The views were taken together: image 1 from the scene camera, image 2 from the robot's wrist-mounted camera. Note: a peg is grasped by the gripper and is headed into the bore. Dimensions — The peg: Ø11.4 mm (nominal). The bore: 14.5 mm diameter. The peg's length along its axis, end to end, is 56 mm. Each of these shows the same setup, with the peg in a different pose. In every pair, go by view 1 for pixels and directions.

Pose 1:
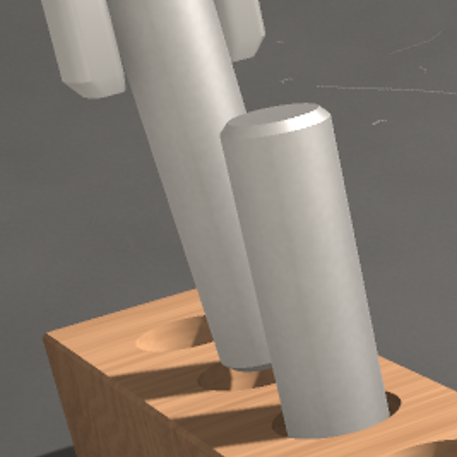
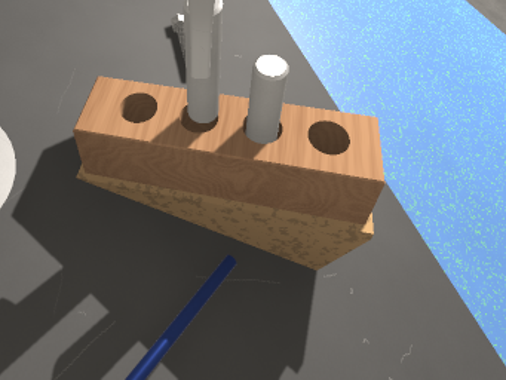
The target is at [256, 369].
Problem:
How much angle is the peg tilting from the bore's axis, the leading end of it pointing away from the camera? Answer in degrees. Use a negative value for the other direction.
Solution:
2
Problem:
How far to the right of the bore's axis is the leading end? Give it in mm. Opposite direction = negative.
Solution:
1.8
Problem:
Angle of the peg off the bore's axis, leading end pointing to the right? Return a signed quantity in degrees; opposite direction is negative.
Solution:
4

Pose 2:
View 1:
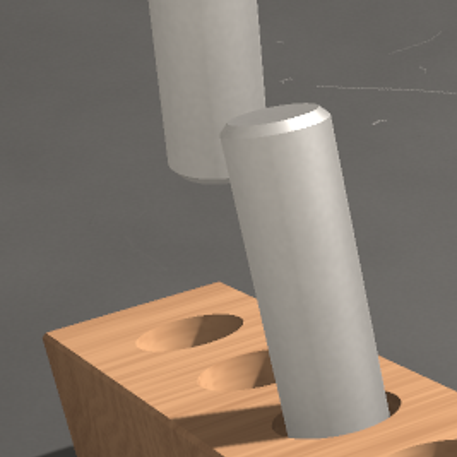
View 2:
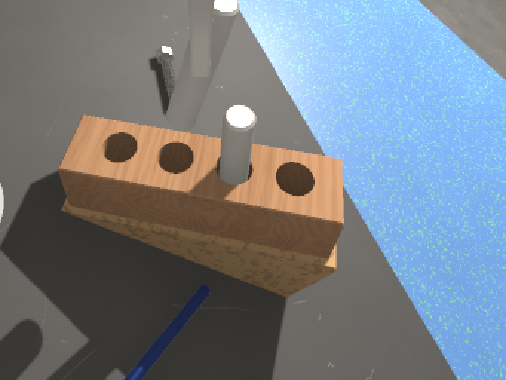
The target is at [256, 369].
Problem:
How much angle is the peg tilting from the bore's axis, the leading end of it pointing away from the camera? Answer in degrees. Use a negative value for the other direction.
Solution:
11
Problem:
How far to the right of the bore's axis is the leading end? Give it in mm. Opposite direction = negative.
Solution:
1.2
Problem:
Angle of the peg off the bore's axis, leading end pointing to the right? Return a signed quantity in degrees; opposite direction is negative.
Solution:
-7

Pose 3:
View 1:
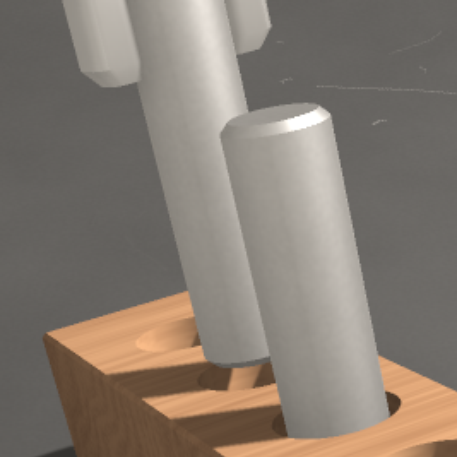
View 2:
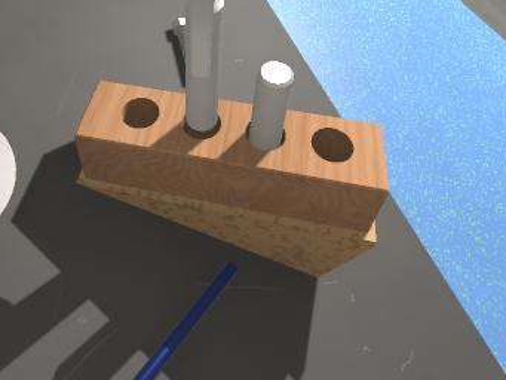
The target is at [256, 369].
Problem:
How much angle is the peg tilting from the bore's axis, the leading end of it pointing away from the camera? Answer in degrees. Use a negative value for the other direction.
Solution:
0
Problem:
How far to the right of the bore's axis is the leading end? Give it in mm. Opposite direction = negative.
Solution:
0.0
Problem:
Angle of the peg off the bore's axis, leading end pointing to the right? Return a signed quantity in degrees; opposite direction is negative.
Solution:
0

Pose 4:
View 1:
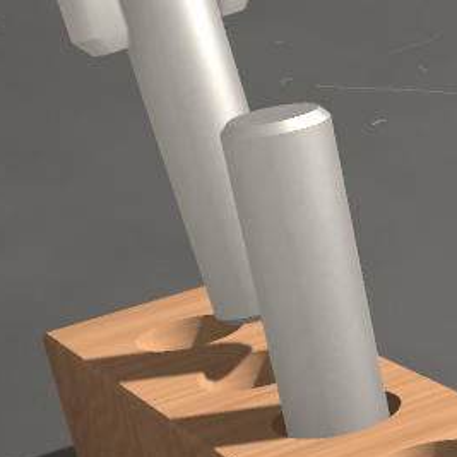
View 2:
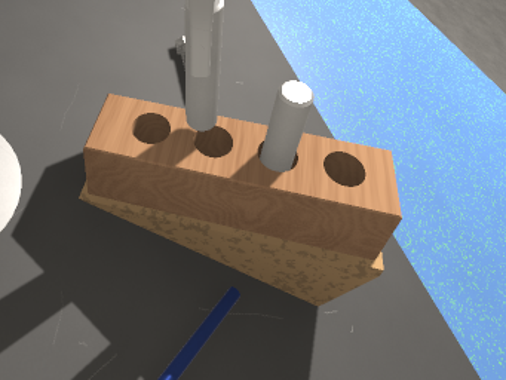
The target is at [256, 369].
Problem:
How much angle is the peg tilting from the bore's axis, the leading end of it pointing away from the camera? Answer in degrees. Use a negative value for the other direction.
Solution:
-2
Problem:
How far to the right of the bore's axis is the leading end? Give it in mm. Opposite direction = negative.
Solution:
2.3
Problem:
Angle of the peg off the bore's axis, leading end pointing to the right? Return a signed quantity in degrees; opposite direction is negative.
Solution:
5

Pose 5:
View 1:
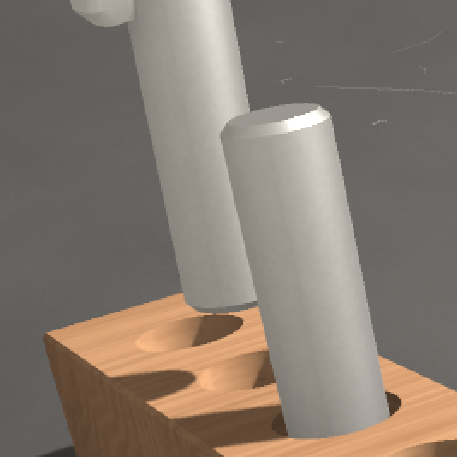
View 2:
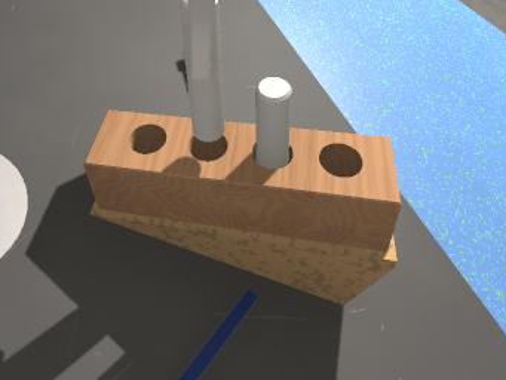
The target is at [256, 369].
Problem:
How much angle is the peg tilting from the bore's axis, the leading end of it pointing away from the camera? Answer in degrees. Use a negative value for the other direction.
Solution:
0
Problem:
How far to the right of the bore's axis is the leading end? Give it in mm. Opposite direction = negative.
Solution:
-0.7
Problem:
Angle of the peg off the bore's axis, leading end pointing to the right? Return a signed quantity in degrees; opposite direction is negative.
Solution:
-2

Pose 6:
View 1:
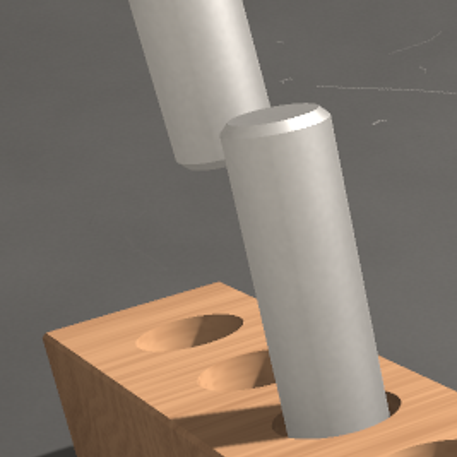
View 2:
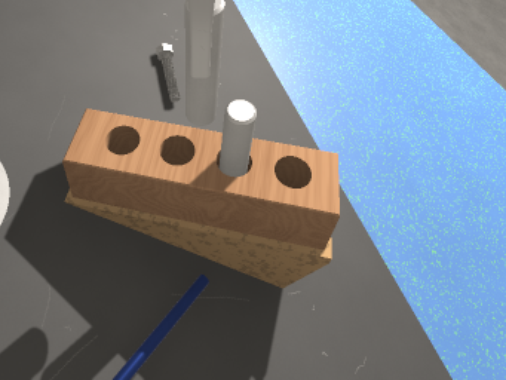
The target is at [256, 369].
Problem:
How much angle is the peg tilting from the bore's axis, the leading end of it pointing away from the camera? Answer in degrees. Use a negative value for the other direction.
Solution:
1
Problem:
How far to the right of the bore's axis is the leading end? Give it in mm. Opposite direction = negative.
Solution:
2.5
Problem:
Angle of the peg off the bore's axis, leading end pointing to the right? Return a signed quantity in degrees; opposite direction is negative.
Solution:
3
